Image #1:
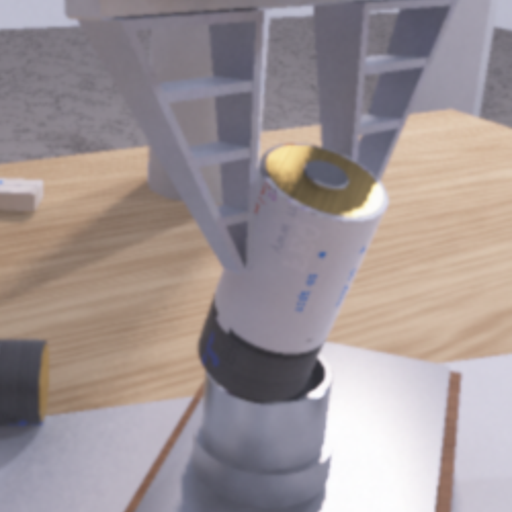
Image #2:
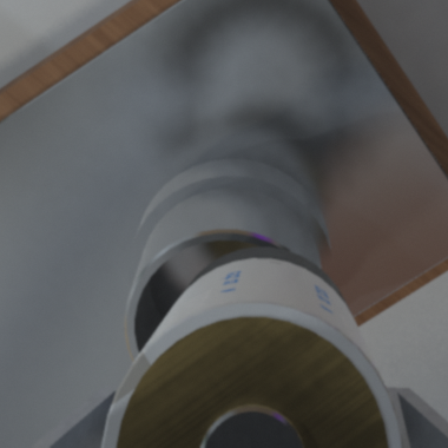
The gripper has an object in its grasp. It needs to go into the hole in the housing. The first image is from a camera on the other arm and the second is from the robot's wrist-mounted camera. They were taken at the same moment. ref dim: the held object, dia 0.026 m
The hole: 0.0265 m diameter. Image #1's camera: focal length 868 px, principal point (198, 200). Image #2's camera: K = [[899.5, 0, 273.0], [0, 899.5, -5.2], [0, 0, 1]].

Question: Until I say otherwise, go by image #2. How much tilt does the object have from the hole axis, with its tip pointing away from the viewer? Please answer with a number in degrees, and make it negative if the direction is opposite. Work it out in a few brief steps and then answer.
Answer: If it were straight, the object would be seen about 29° from end-on
It's seen about 11° from end-on
Its tail end leans 29 - 11 = 18° toward the viewer, so its tip points away from the viewer
=> 18

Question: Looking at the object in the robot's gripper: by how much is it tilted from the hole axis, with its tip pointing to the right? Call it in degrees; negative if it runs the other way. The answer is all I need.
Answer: 1

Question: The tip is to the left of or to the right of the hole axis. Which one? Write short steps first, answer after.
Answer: Tip at (262, 342), hole at (226, 327)
Gap along the axis ≈ 4.0 mm
Pushed straight in, it lands at (262, 328)
Its miss has a component of 35.9 px to the right
Scale that way ≈ 6.93 px/mm
Offset = 35.9 / 6.93 = 5.2 mm
=> right
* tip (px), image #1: (252, 358)
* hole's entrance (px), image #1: (268, 367)
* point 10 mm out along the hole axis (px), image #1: (272, 329)
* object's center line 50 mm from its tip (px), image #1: (324, 178)
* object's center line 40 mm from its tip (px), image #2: (255, 426)
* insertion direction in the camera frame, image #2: [-0.01, -0.14, 0.99]
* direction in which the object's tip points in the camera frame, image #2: [0.00, 0.18, 0.98]
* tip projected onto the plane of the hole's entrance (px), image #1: (251, 374)

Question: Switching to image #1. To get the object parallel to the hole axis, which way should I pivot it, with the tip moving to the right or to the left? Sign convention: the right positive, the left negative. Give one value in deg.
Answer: 13
